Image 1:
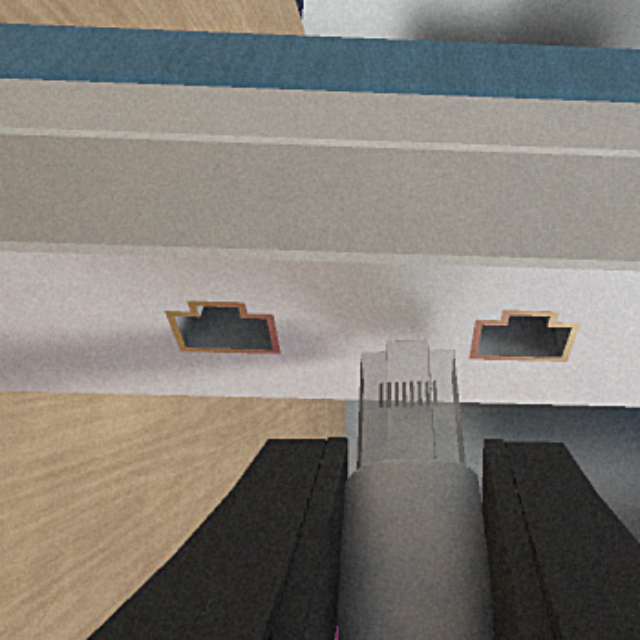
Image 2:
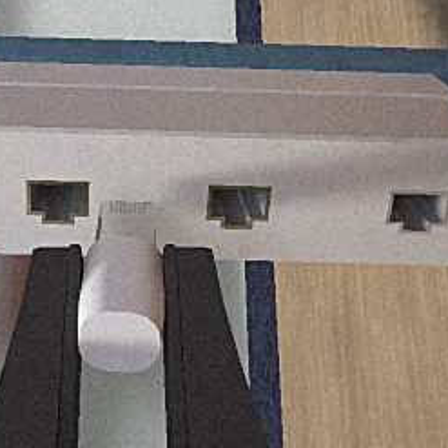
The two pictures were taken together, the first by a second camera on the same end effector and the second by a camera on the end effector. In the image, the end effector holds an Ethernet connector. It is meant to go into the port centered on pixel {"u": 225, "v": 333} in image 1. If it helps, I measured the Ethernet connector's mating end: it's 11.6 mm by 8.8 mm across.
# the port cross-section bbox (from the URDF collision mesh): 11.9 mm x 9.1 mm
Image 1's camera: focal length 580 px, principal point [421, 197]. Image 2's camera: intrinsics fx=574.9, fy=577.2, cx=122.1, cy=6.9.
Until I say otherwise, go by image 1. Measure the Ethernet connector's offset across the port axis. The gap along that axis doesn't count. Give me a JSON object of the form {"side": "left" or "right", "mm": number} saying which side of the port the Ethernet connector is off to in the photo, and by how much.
{"side": "right", "mm": 24}

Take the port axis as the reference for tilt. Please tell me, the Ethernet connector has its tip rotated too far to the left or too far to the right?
Too far to the left.

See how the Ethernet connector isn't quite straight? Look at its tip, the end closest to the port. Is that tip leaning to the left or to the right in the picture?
Left
